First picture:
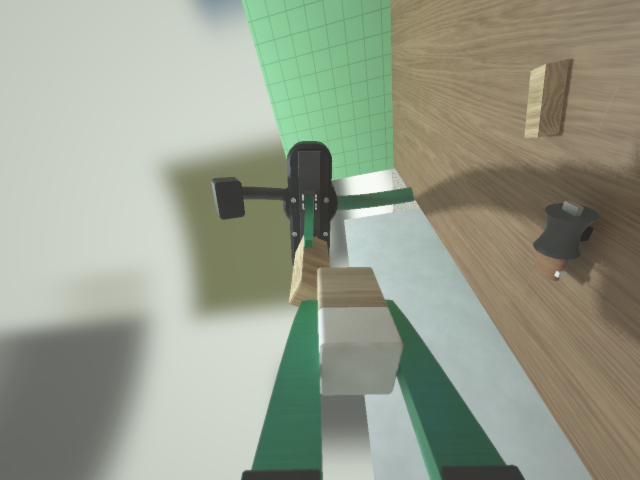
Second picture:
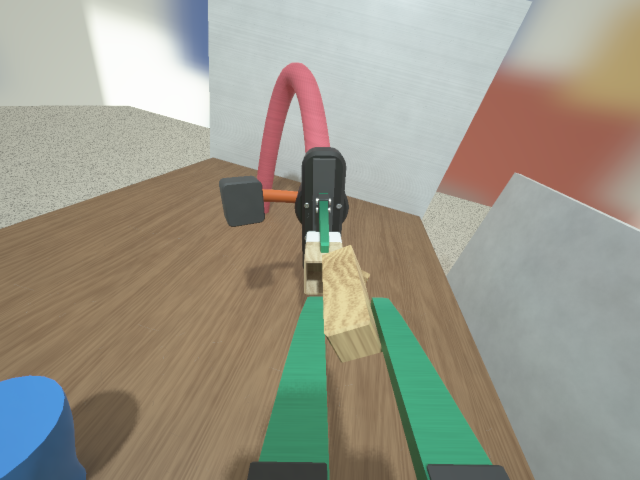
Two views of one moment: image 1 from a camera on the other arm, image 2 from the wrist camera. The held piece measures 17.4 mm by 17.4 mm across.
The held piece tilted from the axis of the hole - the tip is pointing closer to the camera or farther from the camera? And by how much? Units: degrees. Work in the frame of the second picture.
0°
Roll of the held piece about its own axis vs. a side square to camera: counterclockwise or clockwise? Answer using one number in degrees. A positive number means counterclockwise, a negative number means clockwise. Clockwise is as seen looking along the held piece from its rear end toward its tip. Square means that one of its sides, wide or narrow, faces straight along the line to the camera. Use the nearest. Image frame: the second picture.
13
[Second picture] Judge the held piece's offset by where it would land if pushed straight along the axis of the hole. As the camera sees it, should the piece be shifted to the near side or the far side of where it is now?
the far side
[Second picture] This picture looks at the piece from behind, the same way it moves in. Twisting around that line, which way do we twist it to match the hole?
Clockwise.
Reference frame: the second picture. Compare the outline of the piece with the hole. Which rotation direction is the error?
Counterclockwise
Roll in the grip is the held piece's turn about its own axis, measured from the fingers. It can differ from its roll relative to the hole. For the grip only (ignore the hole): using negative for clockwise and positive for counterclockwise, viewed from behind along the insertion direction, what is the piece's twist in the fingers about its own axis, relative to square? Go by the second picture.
24°
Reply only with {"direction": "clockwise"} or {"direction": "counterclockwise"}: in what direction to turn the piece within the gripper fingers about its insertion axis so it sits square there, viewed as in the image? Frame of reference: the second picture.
{"direction": "clockwise"}
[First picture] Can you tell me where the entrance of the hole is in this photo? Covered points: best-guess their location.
[343, 289]
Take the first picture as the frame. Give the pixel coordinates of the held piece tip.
[310, 298]
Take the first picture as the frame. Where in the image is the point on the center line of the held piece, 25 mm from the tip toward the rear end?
[310, 271]
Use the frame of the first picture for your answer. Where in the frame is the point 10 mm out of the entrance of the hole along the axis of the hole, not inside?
[341, 277]
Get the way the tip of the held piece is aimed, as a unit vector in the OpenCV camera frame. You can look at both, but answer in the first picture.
[0.02, 0.45, -0.89]
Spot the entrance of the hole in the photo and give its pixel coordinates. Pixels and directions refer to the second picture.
[324, 278]
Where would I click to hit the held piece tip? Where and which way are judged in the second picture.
[341, 261]
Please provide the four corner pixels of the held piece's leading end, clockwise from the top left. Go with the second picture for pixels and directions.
[324, 255], [349, 245], [358, 267], [333, 275]
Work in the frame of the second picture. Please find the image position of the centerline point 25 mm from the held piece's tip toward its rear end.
[345, 288]
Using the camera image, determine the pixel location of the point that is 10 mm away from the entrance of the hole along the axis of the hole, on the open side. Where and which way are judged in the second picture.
[324, 288]
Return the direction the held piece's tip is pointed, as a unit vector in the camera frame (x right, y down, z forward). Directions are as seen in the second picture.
[0.00, -0.47, 0.88]
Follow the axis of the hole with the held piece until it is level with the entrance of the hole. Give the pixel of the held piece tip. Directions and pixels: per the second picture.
[340, 256]
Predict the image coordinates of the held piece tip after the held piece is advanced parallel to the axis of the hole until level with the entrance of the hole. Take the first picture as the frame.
[310, 305]
